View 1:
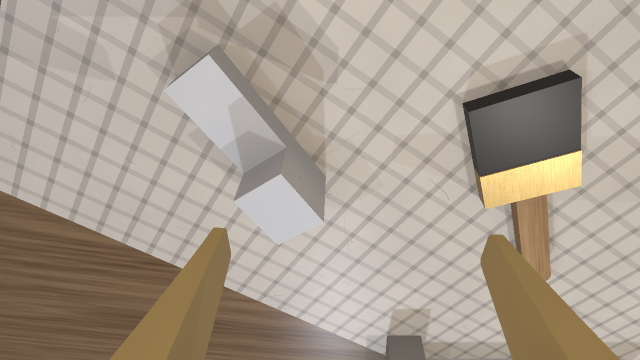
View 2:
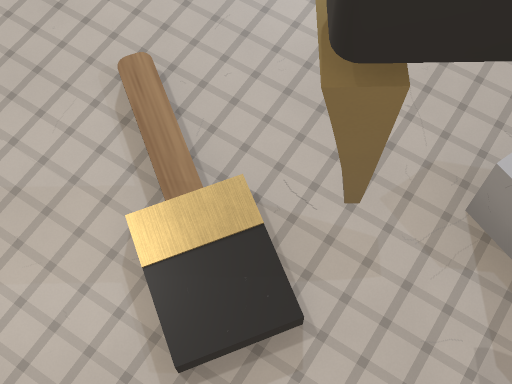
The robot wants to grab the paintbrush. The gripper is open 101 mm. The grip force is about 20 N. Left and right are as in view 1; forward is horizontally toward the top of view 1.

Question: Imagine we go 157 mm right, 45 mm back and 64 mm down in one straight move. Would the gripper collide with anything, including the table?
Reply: No.
